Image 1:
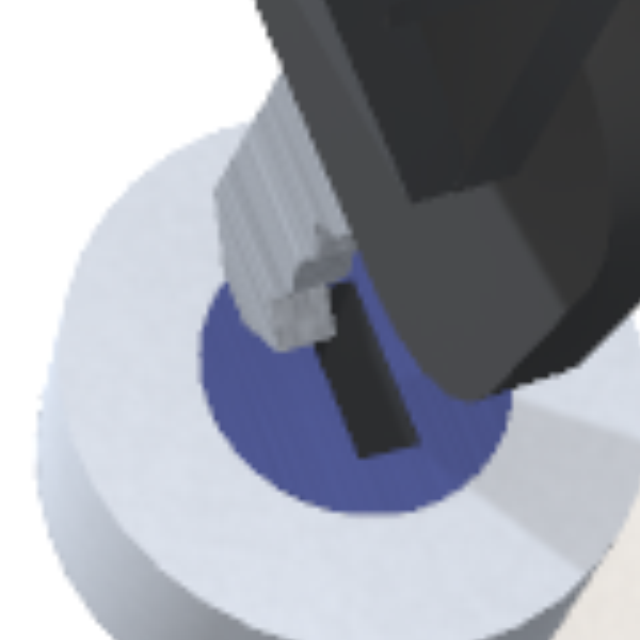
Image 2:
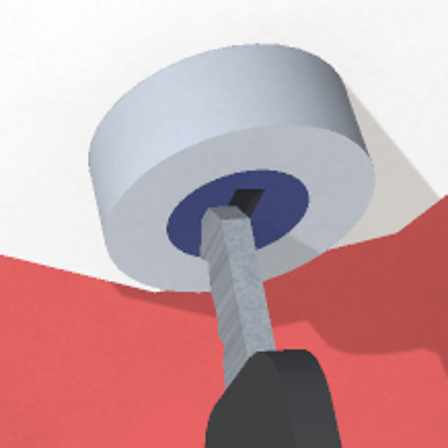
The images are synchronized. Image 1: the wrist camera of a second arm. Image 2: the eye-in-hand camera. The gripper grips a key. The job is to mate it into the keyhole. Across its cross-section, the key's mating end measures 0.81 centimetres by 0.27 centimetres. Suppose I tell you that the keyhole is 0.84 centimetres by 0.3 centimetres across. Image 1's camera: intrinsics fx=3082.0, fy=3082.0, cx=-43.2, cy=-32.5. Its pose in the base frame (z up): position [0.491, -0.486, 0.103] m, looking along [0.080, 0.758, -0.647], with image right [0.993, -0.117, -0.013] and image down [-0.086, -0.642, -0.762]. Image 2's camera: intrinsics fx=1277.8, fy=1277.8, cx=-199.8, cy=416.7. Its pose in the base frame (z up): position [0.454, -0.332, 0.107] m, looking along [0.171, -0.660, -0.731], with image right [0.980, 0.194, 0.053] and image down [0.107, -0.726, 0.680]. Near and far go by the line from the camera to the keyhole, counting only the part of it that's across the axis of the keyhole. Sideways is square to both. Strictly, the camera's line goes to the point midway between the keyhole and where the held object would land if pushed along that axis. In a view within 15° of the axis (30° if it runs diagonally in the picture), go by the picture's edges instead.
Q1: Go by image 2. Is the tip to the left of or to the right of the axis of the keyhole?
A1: left

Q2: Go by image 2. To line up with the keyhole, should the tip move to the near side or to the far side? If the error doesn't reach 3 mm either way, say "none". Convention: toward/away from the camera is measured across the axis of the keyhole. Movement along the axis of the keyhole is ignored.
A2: far side

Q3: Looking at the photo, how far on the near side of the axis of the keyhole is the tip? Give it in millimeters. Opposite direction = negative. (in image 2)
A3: 4.9

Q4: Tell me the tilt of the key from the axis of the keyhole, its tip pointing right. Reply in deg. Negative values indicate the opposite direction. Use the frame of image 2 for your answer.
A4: 4

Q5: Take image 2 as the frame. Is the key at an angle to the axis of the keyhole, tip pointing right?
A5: yes

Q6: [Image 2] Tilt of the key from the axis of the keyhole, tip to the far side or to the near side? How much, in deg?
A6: 8° to the near side

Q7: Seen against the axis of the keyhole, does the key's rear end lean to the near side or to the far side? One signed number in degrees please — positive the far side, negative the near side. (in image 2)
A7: 8
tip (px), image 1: x=261, y=289
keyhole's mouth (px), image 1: x=355, y=368
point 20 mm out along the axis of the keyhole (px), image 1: x=449, y=143
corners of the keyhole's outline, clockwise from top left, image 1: x=291, y=294, x=353, y=279, x=421, y=444, x=358, y=461
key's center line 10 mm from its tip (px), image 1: x=312, y=210
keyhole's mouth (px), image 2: x=237, y=215
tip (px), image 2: x=218, y=213
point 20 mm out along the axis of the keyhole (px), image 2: x=283, y=382
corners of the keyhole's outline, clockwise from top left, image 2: x=235, y=189, x=265, y=188, x=238, y=241, x=210, y=241
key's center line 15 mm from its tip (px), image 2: x=245, y=351
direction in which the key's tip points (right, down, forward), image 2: [-0.05, -0.93, 0.36]
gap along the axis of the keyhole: 2.5 mm
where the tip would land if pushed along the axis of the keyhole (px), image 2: x=213, y=193
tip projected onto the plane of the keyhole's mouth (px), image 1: x=252, y=315

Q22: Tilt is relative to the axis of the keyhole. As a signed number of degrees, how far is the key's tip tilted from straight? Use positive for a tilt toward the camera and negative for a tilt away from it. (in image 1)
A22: -7°
